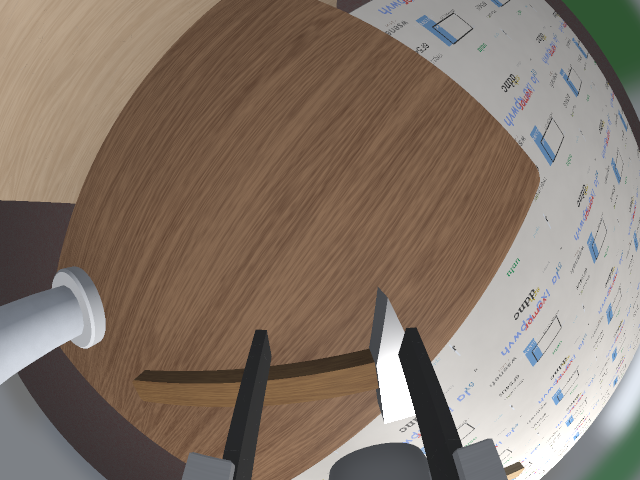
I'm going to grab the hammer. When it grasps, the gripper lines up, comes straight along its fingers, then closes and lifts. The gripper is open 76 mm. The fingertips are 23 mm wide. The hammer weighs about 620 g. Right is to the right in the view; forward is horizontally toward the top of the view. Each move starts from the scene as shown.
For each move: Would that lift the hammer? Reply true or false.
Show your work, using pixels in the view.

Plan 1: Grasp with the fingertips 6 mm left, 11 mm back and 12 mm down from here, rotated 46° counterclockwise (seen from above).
Open fingertips: (285, 383) and (369, 308)
Their height above the table: 36 mm
Way in: clear.
Between the pads: nothing. They close 10 mm to the side of it.
Answer: false

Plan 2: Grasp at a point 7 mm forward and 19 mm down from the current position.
Open fingertips: (274, 319) and (393, 318)
Their height above the table: 29 mm
Way in: a finger hits the hammer at (398, 331).
Answer: false
